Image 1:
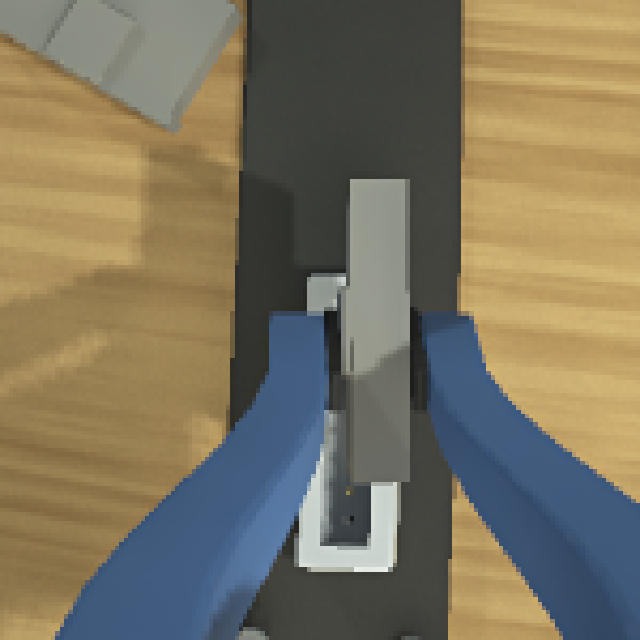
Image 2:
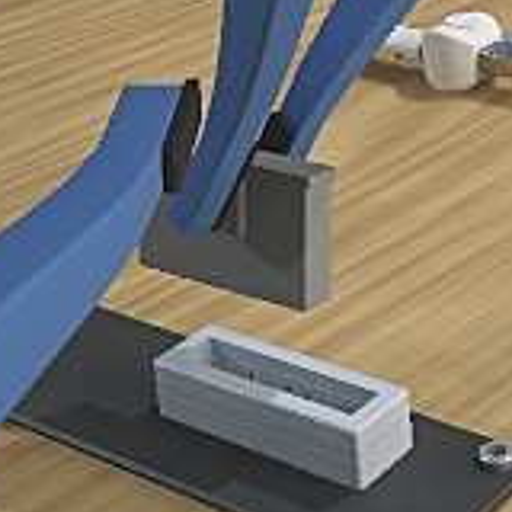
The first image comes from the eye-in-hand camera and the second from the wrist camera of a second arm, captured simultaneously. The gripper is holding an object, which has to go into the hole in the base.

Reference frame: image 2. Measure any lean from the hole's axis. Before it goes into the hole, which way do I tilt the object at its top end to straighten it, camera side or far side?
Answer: Camera side
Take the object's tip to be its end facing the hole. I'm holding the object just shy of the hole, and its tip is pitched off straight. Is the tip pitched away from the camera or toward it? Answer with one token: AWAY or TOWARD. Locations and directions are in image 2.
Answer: TOWARD
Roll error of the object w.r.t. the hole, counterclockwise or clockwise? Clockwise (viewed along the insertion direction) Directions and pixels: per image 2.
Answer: counterclockwise
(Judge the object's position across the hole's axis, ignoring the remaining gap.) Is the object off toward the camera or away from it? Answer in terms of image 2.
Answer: away
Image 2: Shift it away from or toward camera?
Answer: Toward
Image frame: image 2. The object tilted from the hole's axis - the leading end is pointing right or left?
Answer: left
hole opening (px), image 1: [349, 422]
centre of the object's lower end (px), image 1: [370, 340]
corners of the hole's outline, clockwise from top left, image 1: [329, 297], [378, 299], [369, 548], [319, 546]
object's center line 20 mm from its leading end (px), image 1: [378, 331]
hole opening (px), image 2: [276, 373]
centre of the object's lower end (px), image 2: [232, 282]
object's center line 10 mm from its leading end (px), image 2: [232, 225]
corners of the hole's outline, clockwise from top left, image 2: [179, 355], [209, 336], [380, 393], [351, 415]
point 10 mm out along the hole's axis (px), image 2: [271, 318]
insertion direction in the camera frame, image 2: [0.07, 0.97, 0.22]
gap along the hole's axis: 11.9 mm
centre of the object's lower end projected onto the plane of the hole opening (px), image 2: [239, 346]
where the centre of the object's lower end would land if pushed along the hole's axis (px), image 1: [376, 345]
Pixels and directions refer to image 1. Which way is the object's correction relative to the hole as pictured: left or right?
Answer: Left
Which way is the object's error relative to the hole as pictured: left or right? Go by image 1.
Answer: Right
